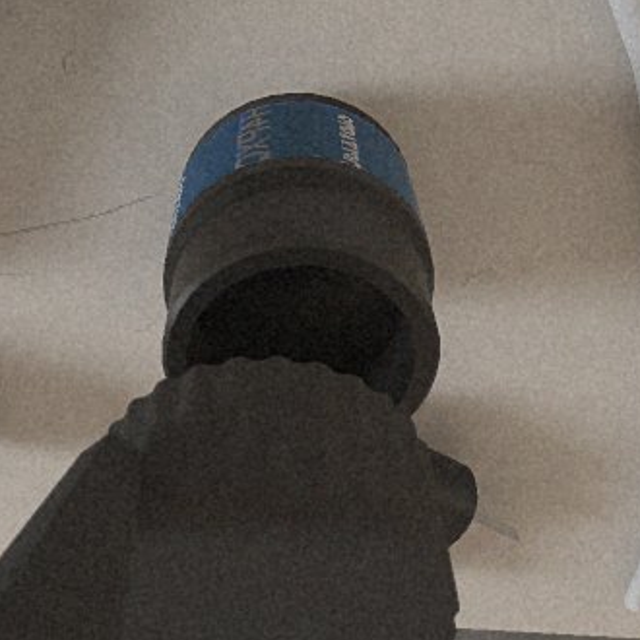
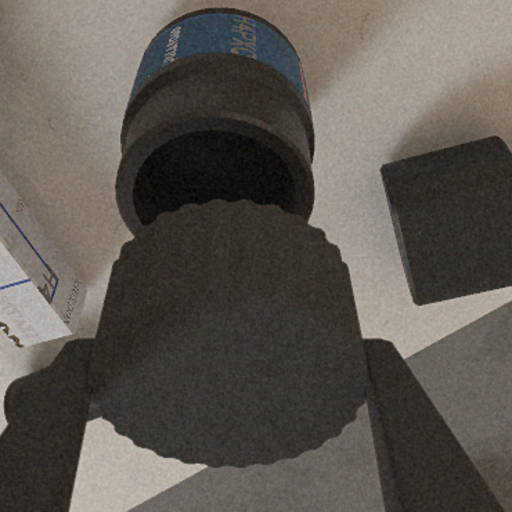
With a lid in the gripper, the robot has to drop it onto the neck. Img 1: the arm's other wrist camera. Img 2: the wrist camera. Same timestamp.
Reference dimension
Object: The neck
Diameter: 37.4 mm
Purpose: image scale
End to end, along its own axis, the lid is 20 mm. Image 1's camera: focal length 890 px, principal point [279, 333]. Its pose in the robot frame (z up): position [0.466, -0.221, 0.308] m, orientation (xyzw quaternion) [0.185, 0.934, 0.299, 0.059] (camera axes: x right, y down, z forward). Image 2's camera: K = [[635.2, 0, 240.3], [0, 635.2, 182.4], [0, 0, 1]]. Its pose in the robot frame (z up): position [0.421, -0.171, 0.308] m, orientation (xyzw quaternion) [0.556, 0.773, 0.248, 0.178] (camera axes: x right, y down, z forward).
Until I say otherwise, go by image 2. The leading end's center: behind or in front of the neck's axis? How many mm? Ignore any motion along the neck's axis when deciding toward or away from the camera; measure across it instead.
9 mm behind
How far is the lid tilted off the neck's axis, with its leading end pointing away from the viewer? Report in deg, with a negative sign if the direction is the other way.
0.0
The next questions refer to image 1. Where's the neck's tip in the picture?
[300, 363]
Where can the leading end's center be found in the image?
[264, 490]
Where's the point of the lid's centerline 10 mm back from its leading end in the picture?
[263, 552]
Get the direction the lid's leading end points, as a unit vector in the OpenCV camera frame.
[0.00, -0.58, 0.81]
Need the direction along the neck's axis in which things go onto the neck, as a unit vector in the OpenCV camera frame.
[0.00, -0.58, 0.81]
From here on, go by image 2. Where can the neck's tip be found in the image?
[215, 200]
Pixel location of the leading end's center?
[230, 294]
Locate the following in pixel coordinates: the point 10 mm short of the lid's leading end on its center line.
[229, 339]
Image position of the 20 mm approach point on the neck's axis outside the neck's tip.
[211, 275]
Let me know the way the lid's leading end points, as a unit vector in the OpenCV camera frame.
[0.00, -0.58, 0.81]
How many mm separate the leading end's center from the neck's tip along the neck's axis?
15 mm
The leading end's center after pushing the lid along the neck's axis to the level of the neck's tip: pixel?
[231, 237]
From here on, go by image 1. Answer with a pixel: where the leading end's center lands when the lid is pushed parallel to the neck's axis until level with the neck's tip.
[265, 409]
